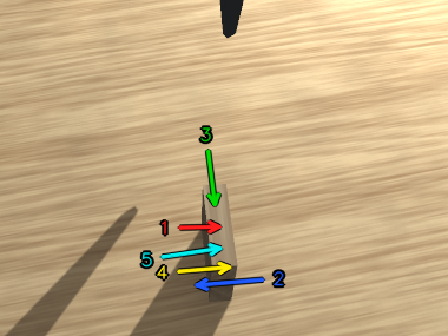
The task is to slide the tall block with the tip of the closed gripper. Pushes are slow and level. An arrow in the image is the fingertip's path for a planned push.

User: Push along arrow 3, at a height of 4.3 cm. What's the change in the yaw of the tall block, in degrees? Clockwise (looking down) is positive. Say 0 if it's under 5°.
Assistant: 0
